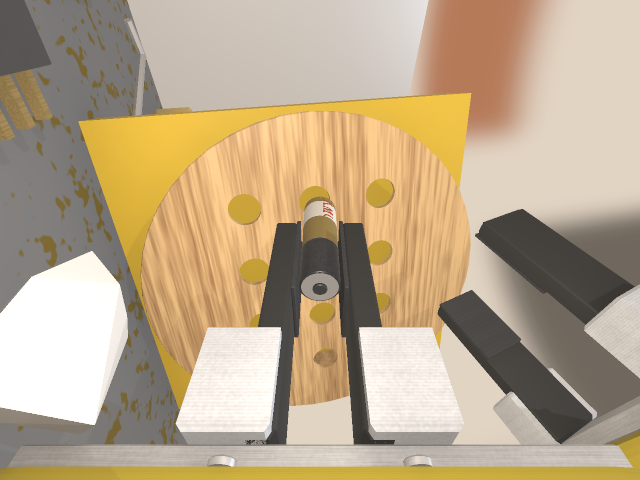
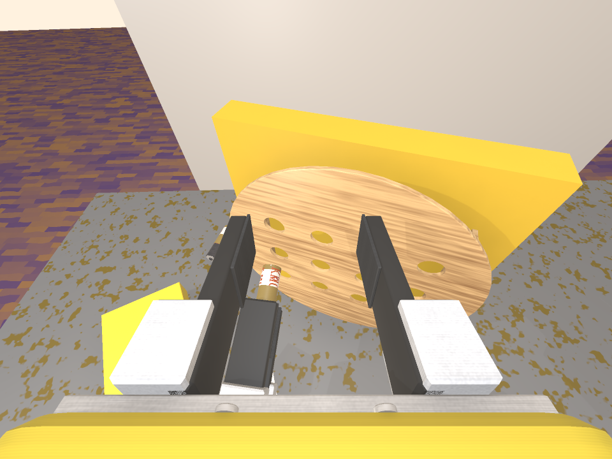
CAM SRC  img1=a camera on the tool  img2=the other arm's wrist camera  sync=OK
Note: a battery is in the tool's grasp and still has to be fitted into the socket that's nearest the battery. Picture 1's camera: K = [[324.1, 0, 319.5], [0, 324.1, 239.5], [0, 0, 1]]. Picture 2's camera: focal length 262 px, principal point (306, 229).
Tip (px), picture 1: (319, 209)
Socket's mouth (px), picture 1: (314, 201)
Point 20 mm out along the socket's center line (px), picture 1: (323, 214)
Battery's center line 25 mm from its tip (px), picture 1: (319, 242)
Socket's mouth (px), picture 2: (279, 253)
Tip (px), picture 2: (272, 267)
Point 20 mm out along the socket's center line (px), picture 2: (268, 274)
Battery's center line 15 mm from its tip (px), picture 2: (268, 286)
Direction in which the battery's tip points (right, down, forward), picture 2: [0.12, -0.89, 0.44]
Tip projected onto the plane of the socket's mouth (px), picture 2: (279, 253)
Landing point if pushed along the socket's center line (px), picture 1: (314, 201)
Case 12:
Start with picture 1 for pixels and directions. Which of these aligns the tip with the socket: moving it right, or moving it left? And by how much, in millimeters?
0.1 mm right
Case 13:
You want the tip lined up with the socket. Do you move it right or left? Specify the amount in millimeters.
0.1 mm right
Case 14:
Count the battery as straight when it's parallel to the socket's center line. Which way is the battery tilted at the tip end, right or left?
Right
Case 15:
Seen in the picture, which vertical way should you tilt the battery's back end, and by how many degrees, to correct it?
Up, 13°
